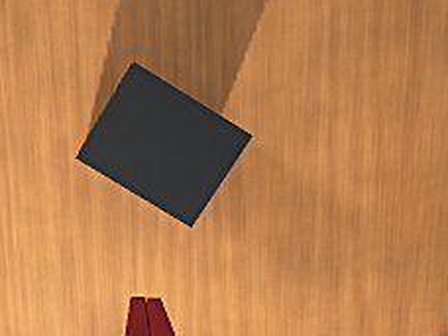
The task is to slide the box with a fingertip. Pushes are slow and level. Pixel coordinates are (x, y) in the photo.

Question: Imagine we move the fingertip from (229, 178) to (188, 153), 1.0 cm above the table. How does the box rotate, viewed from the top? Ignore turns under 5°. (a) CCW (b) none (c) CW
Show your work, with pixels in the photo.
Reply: In the photo, it goes mostly left.
The center of mass is at (157, 137). Projected to the push's height, it's at (153, 131).
The push's line passes through the center of mass.
Pushing left, through the center of mass, slides it with almost no turn.
Answer: b
